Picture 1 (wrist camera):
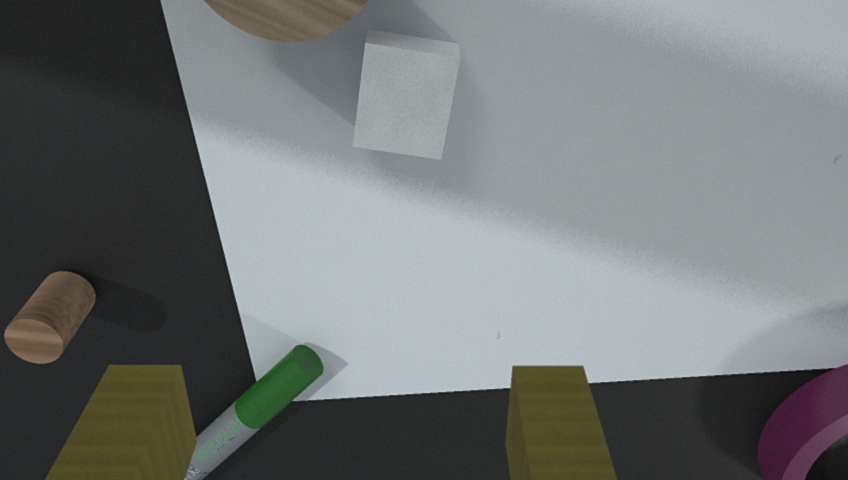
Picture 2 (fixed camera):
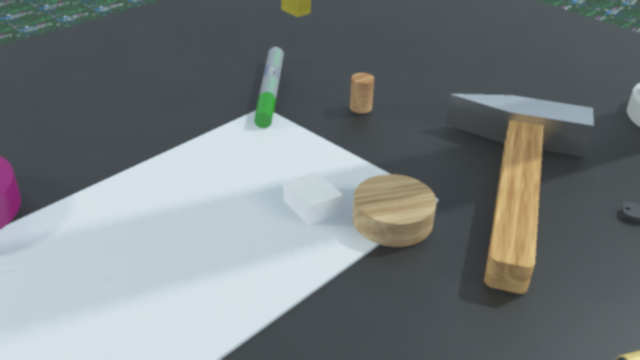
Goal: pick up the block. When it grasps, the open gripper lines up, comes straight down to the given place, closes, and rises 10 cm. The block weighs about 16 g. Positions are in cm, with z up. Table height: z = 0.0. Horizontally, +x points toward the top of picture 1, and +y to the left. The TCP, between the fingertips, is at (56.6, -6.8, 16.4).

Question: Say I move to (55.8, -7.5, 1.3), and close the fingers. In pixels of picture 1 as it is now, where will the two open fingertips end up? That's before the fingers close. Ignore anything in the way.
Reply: (338, 102) and (480, 103)

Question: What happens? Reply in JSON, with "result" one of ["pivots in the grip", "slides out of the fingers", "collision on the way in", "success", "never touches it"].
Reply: {"result": "success"}
